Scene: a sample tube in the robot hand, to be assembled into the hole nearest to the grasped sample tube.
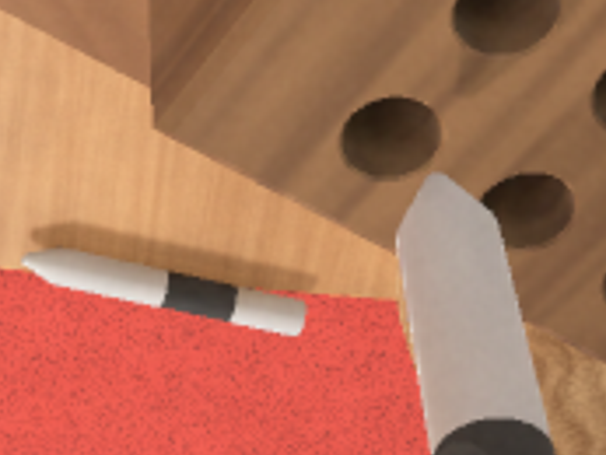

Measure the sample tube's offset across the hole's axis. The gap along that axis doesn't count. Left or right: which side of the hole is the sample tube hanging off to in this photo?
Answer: right

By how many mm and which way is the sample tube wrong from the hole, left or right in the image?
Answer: 3 mm right

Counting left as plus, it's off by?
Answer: -3 mm

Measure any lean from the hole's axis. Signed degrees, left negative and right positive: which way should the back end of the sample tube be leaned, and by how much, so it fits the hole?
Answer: +2°

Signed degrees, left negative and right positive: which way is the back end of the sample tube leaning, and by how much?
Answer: -2°

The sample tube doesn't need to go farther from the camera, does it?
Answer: No, it doesn't.

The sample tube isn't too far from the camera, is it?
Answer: Yes, it is.
